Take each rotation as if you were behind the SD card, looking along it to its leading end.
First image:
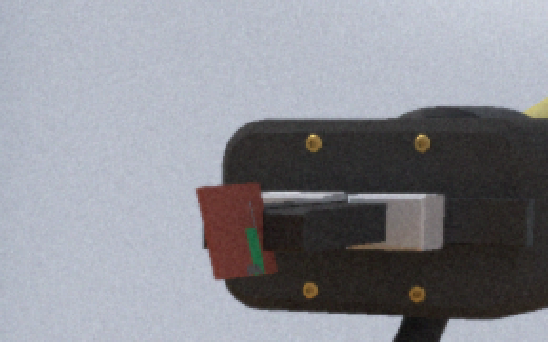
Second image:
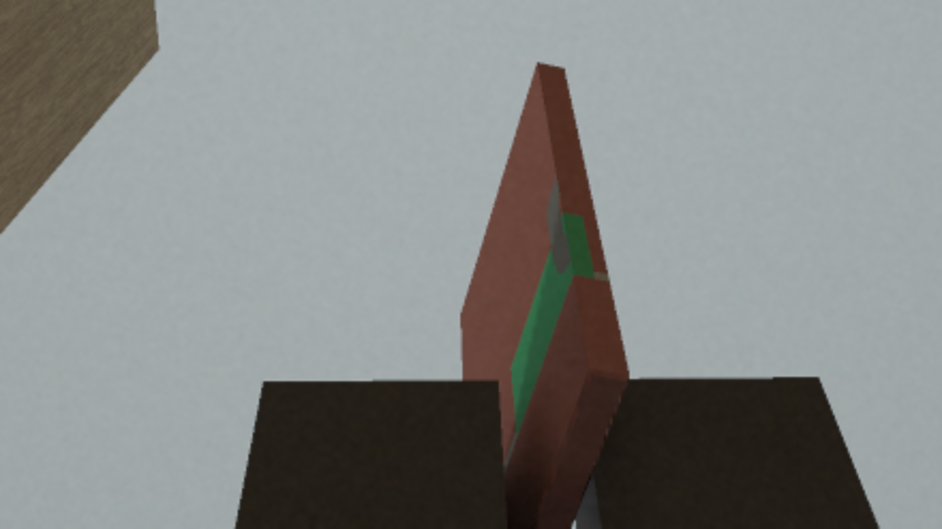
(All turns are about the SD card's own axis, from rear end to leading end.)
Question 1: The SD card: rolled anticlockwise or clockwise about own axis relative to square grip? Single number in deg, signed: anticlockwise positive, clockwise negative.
-14
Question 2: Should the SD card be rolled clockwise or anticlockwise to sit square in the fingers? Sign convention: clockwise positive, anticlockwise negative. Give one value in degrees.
-14
